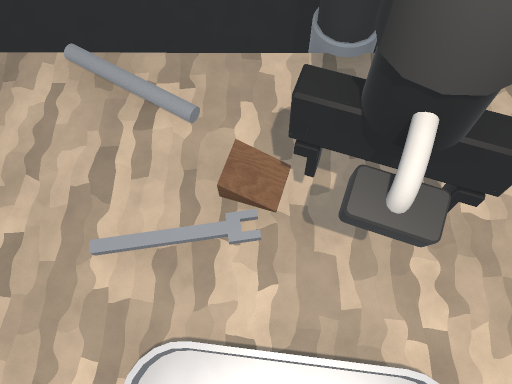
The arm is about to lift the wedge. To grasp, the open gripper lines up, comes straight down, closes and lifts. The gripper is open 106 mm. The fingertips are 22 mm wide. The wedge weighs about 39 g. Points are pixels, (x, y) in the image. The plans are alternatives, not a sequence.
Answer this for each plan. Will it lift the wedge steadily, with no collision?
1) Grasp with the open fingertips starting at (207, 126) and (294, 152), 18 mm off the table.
No
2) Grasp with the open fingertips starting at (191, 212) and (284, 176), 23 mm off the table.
No
